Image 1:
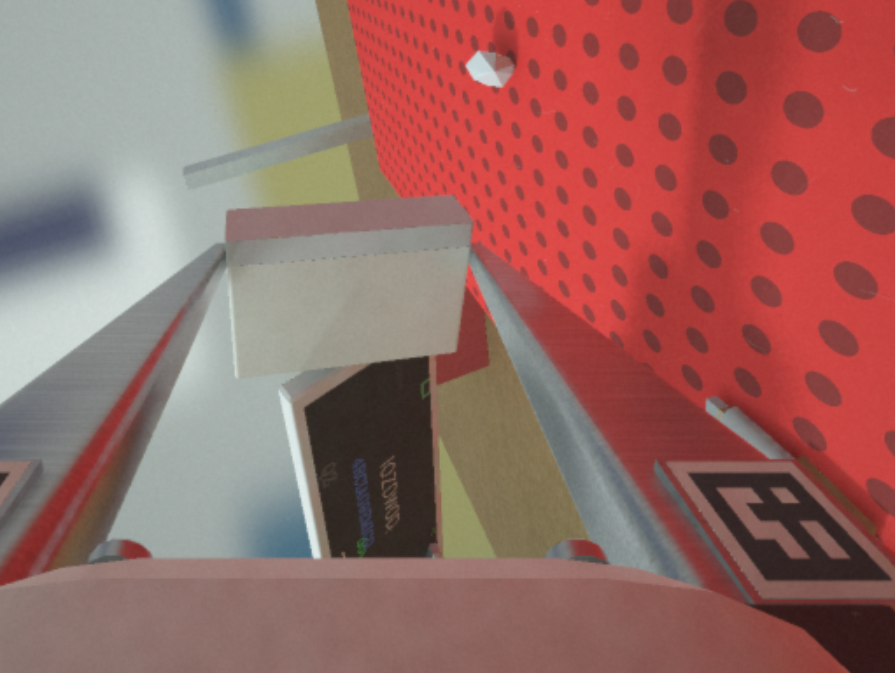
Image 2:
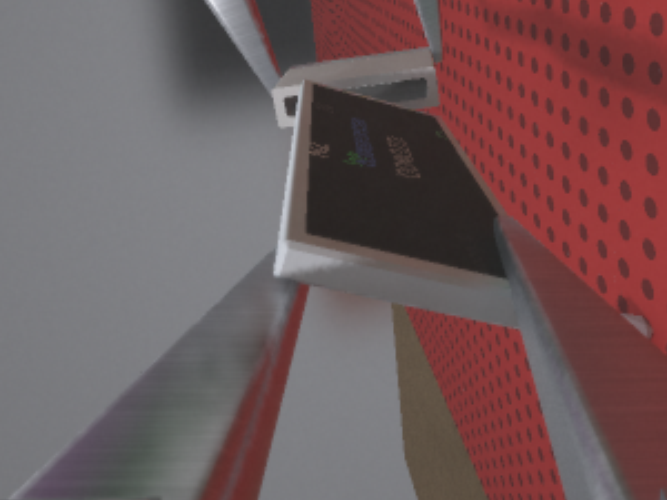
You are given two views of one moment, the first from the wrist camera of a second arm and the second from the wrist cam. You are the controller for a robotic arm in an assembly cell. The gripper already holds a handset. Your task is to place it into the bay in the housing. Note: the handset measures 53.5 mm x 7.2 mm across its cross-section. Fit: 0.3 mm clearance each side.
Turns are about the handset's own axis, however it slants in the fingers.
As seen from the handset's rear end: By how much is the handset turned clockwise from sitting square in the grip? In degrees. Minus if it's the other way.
18
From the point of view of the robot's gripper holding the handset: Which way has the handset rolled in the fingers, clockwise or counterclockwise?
clockwise
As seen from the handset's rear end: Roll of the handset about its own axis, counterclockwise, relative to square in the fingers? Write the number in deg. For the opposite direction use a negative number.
-18
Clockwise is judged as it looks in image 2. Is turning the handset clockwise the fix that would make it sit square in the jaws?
no
